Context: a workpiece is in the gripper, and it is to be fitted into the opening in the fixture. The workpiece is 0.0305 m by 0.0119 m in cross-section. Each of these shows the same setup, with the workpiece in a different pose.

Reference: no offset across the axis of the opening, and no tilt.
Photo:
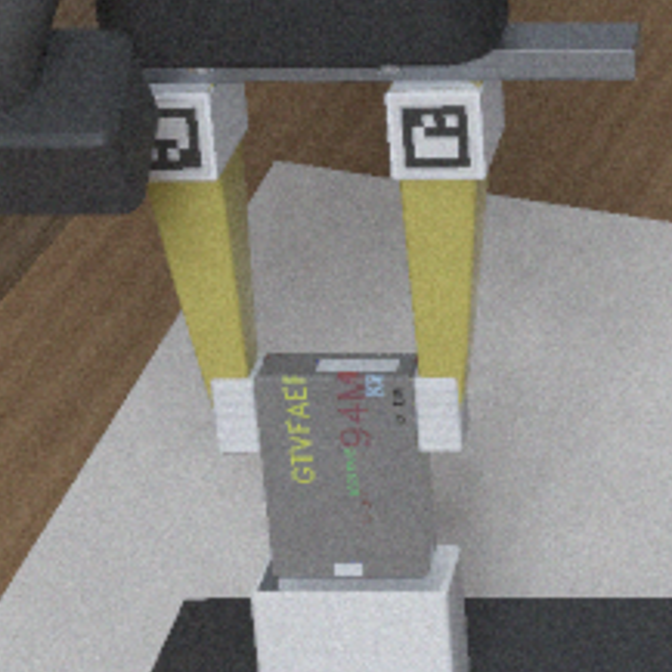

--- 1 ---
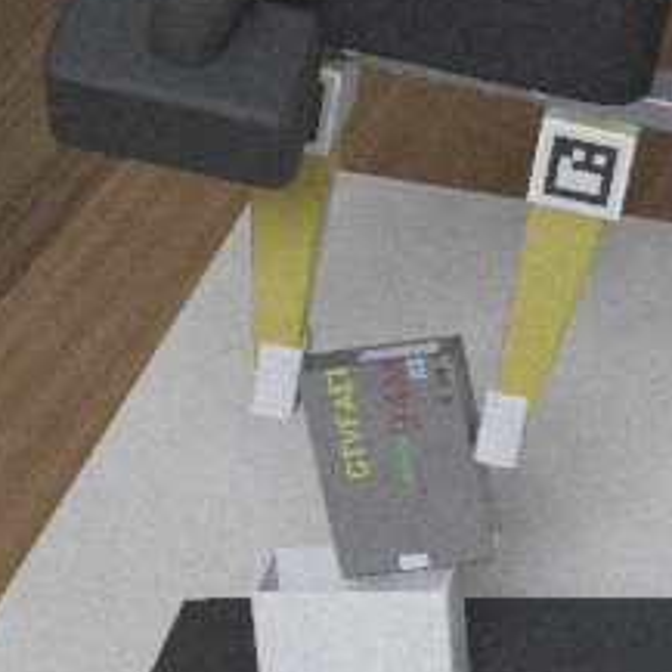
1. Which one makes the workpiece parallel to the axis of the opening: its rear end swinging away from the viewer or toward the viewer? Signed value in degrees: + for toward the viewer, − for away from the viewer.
5
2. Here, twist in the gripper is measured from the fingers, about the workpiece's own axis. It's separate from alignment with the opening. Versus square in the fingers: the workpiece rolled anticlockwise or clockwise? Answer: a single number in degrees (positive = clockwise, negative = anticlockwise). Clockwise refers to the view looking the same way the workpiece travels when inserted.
1
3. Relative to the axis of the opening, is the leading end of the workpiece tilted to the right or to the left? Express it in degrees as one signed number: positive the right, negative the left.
7
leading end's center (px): [422, 558]
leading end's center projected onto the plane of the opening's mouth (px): [423, 569]

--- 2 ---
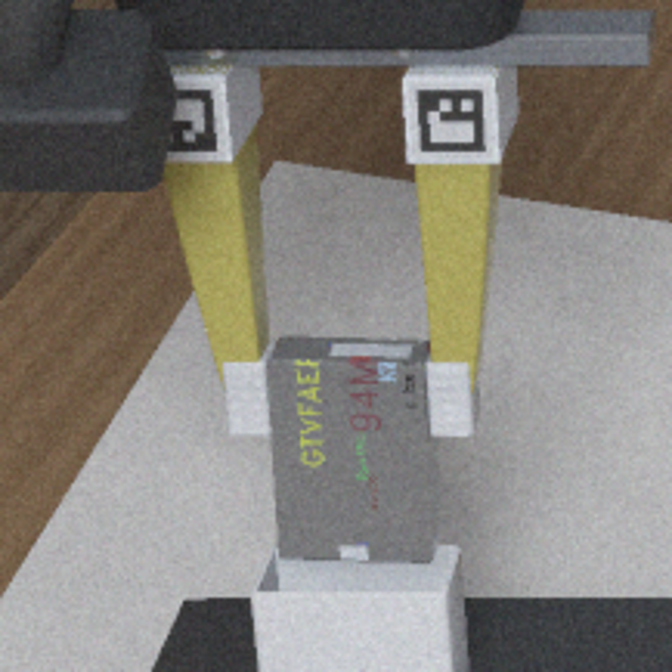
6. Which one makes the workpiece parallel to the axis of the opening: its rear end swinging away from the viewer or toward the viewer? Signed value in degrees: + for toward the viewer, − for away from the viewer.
-1
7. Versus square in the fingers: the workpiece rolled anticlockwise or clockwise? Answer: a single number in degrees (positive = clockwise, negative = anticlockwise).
0
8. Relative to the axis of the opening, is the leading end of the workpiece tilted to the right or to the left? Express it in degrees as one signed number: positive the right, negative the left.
-2
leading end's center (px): [360, 548]
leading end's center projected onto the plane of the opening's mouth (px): [361, 557]

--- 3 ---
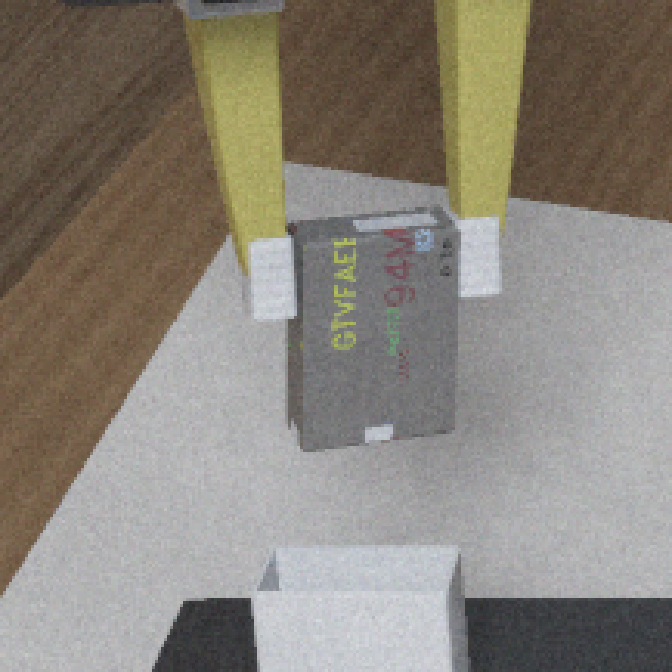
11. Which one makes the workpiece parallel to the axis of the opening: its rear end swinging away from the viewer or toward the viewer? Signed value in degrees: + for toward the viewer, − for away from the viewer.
-1
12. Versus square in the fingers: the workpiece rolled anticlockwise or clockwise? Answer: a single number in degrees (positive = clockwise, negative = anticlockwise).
-4
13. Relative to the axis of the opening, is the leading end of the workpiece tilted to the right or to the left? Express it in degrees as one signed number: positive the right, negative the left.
-5
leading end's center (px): [370, 430]
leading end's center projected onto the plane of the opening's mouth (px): [382, 564]

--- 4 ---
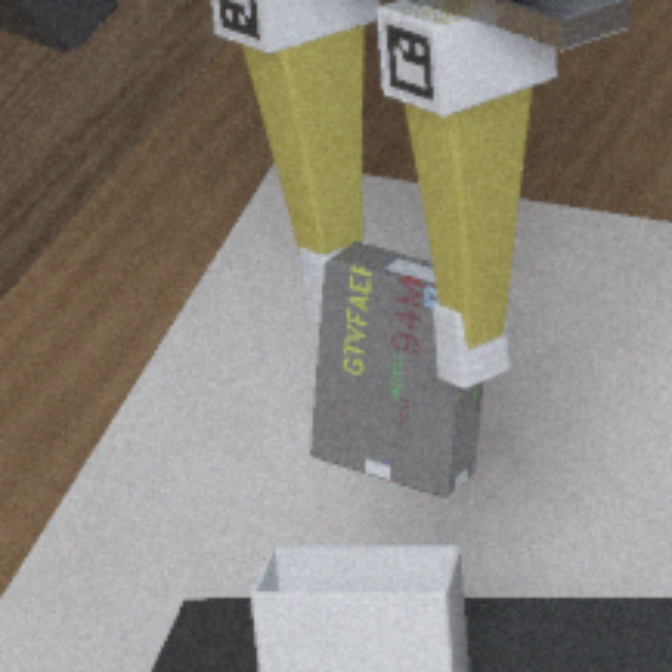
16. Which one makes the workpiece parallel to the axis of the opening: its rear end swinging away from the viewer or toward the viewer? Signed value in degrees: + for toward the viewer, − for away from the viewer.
-2
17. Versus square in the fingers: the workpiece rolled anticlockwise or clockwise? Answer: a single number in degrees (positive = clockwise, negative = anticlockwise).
-24
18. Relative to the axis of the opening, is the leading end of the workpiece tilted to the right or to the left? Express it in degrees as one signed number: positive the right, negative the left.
-8
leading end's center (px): [392, 467]
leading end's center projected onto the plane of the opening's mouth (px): [398, 543]

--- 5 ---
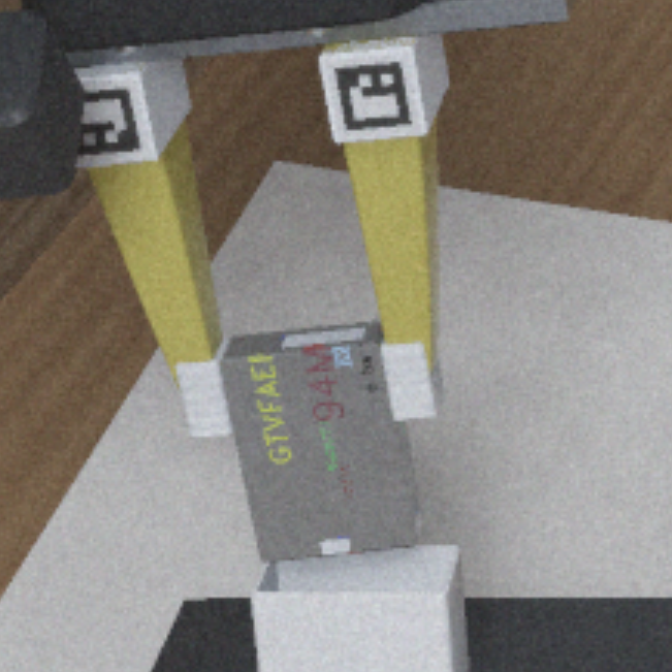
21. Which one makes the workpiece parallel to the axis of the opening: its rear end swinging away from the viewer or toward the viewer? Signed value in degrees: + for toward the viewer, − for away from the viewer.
1
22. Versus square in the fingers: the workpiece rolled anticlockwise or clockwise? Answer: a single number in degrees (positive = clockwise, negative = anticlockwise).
-3
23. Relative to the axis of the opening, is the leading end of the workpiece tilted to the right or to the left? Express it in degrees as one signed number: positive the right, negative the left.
5
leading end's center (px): [343, 542]
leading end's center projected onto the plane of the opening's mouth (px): [346, 580]

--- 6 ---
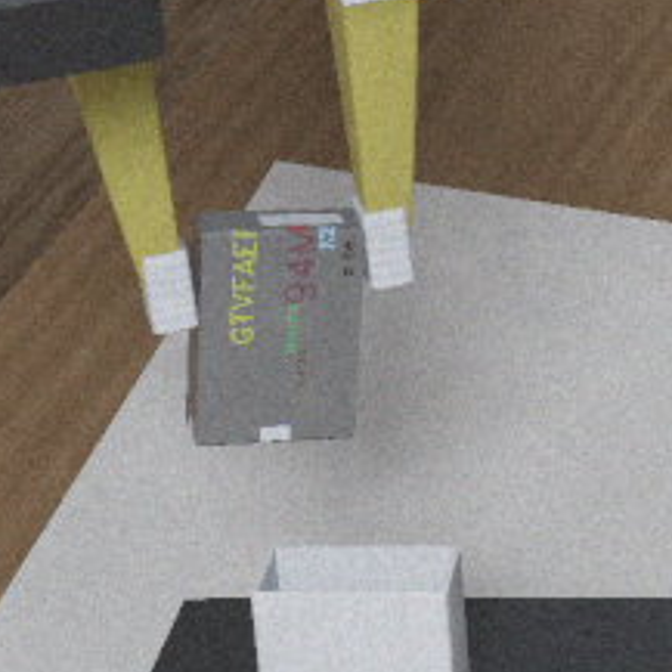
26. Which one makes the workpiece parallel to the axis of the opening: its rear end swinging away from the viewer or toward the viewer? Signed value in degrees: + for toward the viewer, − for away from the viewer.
1
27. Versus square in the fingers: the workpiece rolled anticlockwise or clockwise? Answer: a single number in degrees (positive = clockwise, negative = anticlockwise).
0
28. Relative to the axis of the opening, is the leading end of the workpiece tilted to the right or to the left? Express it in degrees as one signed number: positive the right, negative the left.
-7
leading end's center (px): [270, 431]
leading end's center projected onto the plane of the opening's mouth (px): [284, 575]

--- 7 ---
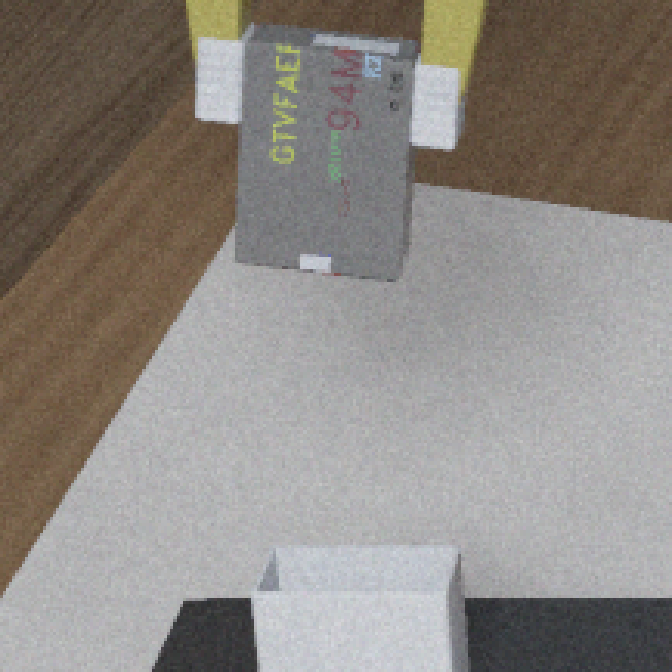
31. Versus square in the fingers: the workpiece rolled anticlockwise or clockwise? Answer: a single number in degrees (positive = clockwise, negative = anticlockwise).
0
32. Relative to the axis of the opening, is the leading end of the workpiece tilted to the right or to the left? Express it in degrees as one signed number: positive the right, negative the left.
-8
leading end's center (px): [322, 261]
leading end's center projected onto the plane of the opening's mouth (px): [352, 587]
